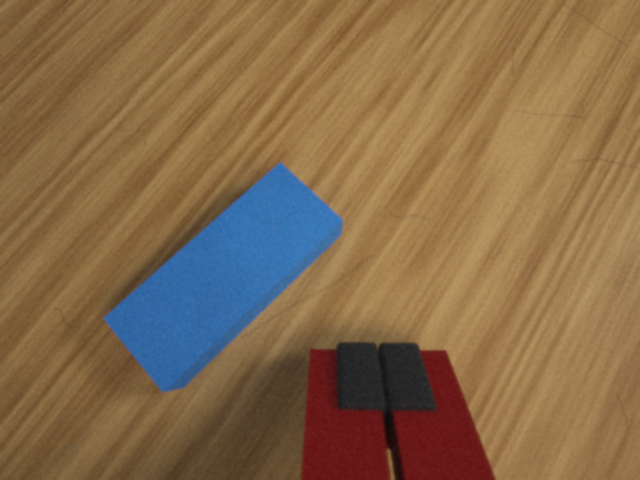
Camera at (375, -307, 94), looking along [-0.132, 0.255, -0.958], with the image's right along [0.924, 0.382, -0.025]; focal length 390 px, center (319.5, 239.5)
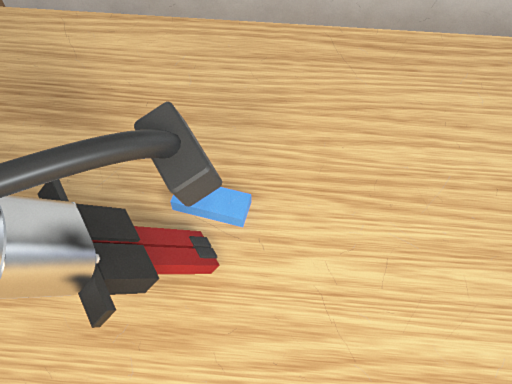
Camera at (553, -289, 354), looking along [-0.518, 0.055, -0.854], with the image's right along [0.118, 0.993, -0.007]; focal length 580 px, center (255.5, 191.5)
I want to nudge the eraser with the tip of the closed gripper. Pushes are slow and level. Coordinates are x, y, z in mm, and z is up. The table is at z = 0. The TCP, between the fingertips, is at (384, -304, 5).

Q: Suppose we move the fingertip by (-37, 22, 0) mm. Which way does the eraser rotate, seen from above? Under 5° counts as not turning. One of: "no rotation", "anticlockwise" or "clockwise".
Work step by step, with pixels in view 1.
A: The push goes from (376, 363) to (265, 214).
In view 1, it goes mostly up.
The center of mass is at (232, 272).
The push's line passes right of the center of mass.
Pushing up, right of the center of mass, turns it counterclockwise.
Answer: anticlockwise
